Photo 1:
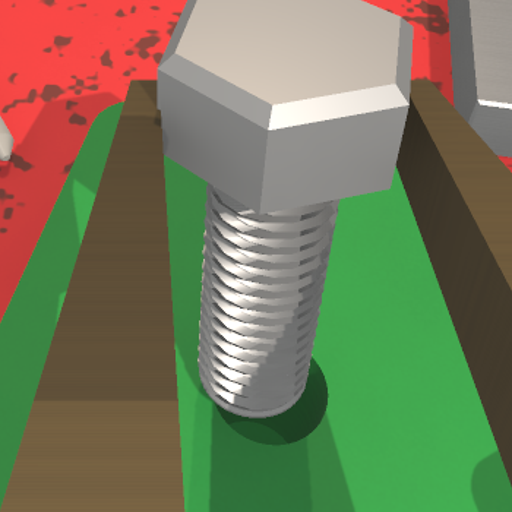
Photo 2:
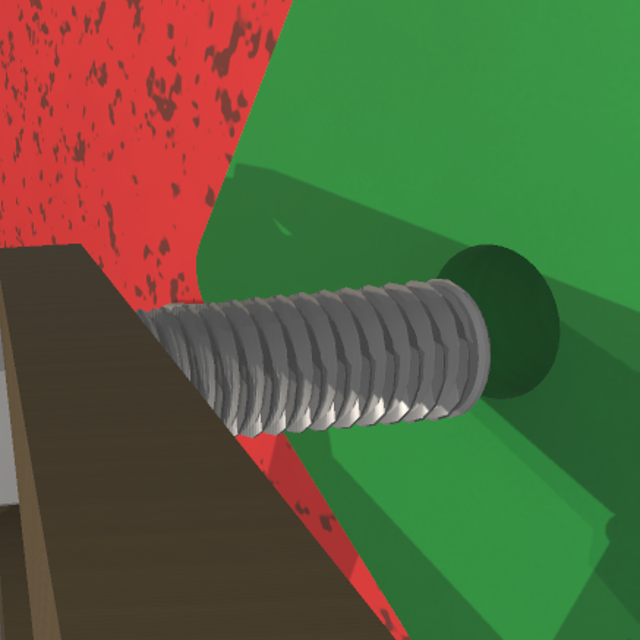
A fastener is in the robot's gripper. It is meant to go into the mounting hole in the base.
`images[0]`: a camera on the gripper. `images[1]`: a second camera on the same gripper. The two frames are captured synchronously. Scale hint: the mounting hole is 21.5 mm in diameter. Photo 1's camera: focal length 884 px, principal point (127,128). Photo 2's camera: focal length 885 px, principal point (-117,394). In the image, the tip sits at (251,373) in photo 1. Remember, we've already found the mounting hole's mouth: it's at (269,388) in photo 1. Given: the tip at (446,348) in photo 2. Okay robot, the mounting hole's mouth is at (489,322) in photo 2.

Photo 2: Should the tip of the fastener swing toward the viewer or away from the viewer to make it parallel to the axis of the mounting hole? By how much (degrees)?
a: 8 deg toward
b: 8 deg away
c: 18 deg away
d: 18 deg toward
b
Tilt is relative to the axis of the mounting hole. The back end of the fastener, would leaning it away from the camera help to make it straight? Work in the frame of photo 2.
No
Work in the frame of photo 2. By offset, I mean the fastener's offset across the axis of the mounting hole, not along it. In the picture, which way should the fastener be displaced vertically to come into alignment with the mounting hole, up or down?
Up
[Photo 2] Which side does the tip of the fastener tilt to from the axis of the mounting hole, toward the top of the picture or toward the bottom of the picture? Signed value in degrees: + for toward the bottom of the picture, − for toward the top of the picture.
6
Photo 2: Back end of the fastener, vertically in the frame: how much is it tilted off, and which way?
6°, up
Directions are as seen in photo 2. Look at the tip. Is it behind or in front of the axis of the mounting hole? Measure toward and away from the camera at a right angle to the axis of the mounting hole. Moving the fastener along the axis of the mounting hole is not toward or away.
Behind
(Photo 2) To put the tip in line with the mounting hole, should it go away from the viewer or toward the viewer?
Toward
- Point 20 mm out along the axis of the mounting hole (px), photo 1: (282,335)
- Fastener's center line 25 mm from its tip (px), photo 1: (262,280)
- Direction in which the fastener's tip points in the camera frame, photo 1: [0.02, 0.78, 0.63]
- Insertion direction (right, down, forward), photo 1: [0.01, 0.66, 0.75]
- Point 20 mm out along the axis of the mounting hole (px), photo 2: (358,348)
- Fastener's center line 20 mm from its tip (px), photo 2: (303,362)
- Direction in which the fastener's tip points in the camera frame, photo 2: [1.00, -0.10, -0.01]
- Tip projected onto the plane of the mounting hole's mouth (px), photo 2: (477,342)
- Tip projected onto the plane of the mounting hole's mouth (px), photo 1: (249,385)
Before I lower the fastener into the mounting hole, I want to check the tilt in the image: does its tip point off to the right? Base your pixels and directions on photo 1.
Yes
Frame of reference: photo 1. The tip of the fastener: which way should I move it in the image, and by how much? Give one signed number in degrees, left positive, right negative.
4°
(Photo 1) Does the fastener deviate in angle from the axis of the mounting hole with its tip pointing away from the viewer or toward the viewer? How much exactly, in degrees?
9 deg toward
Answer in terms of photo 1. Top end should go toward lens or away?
toward
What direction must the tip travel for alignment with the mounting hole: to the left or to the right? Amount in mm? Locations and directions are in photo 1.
3.7 mm right
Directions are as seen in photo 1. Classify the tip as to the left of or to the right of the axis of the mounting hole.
Left
